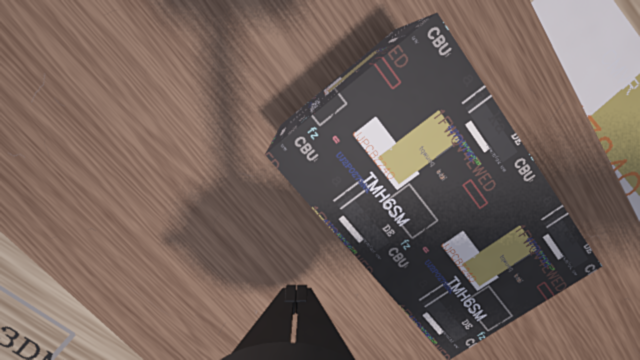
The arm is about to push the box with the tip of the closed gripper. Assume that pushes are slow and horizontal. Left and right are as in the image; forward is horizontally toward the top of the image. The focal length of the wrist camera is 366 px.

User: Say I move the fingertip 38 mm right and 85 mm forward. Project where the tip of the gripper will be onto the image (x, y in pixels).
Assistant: [376, 131]

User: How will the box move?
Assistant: It slides, and turns clockwise by about 35° (seen from above).

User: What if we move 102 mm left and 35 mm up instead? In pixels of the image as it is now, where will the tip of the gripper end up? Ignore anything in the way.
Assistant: [55, 341]

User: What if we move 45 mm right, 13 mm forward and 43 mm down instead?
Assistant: [371, 232]

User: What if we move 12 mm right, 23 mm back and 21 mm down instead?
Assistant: [319, 302]
